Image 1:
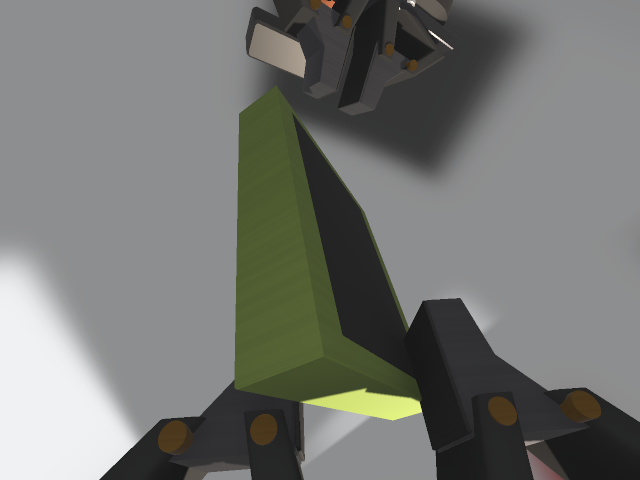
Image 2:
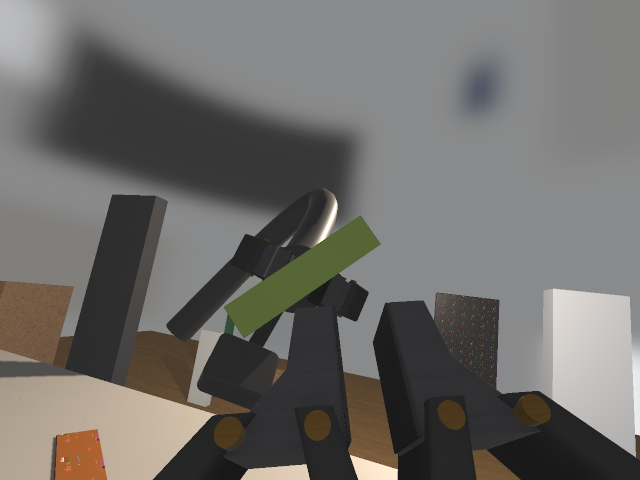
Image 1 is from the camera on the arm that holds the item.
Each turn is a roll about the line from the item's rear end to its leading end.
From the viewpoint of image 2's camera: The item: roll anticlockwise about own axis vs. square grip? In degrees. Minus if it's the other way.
-31
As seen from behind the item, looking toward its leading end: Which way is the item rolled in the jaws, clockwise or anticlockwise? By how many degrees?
Anticlockwise, 31°
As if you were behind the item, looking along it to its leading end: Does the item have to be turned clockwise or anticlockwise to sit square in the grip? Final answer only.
Clockwise
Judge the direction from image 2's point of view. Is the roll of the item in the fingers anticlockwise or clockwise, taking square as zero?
Clockwise
